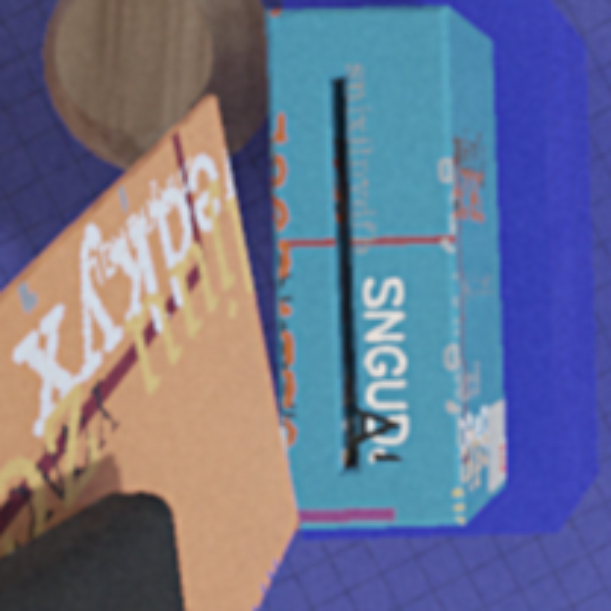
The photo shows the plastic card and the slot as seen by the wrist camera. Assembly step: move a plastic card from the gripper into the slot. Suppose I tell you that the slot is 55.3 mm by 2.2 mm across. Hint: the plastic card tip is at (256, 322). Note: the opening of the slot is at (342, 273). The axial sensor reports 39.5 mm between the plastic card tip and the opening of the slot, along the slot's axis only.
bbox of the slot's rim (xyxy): [328, 77, 357, 468]
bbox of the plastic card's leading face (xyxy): [209, 107, 297, 510]
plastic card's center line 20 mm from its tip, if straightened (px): (187, 333)
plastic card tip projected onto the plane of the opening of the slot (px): (352, 308)

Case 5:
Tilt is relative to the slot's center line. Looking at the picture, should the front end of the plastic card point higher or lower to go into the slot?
lower

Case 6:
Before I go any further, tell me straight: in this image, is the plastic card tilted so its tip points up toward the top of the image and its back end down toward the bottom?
Yes

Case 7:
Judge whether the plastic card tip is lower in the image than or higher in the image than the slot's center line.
lower

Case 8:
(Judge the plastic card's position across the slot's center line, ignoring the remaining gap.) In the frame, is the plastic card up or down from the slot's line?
It's down from the line in the frame.
